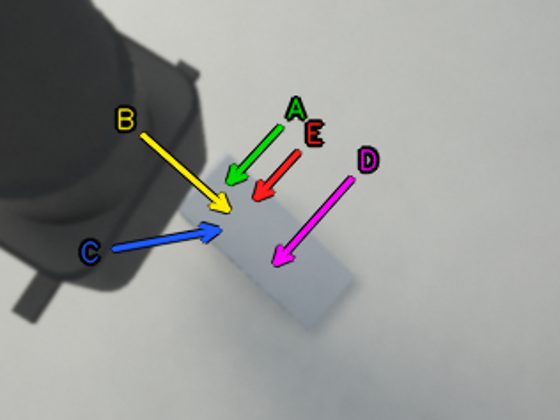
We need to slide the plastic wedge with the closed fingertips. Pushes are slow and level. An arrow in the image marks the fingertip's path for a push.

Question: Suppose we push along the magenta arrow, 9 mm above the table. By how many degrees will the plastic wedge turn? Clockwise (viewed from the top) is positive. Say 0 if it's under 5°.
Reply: 40
